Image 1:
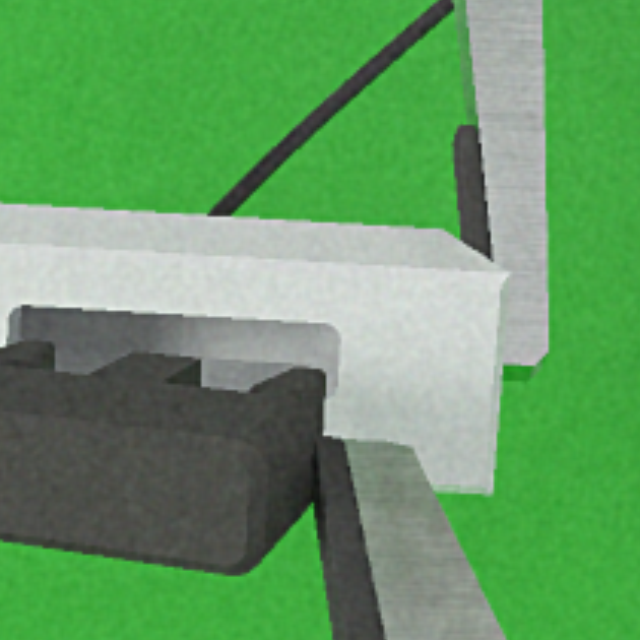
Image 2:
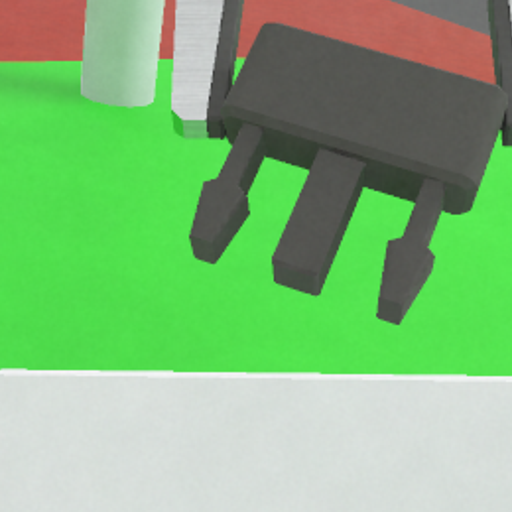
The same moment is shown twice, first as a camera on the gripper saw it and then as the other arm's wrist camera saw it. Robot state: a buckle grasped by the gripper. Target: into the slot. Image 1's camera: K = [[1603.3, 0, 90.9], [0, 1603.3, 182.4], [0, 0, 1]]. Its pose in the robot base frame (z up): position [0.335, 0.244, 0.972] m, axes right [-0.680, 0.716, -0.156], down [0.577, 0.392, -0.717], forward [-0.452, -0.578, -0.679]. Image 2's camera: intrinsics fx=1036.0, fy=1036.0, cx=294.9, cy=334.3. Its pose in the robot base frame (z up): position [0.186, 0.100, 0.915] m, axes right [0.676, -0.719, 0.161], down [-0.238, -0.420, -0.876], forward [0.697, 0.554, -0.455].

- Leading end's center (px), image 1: (168, 388)
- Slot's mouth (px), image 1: (172, 353)
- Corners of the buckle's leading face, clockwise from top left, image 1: (23, 338), (326, 369), (323, 441), (21, 405)
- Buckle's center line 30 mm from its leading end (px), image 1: (36, 467)
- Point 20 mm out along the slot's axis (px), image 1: (176, 399)
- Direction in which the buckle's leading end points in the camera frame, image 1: [0.36, -0.07, 0.93]
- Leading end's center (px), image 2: (294, 280)
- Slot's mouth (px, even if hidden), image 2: (284, 400)
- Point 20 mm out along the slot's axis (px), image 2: (290, 252)
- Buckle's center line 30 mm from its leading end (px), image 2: (373, 94)
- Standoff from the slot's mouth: 16.0 mm
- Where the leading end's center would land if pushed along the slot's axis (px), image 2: (289, 400)
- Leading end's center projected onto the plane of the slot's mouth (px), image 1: (166, 352)
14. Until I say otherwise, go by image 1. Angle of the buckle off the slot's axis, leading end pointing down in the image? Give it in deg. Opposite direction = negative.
1
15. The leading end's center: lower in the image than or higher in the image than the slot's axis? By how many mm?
0.0 mm
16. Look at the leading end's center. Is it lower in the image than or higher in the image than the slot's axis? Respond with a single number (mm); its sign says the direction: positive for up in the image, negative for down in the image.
0.0
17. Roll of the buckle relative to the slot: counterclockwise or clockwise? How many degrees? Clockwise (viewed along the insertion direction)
Counterclockwise, 1 degree
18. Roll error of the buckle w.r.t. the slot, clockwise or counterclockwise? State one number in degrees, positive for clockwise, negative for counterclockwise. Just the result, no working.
-1
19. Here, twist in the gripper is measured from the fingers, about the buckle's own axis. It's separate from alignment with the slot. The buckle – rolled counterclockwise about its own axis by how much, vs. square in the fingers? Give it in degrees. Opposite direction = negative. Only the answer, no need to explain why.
0
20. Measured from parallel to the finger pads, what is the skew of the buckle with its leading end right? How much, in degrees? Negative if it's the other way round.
18
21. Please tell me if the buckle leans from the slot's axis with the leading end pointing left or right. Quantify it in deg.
Right, 19 degrees
